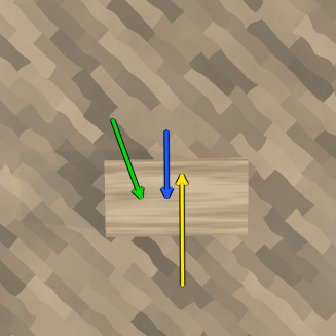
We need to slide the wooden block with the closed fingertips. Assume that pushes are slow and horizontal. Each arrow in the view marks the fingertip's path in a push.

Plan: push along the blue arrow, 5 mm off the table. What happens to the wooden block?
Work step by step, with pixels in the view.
The push goes from [166, 131] to [167, 197].
In the view, it goes mostly down.
The center of mass is at [170, 198].
The push's line passes through the center of mass.
Pushing down, through the center of mass, slides it with almost no turn.
Answer: It slides along with almost no turn.
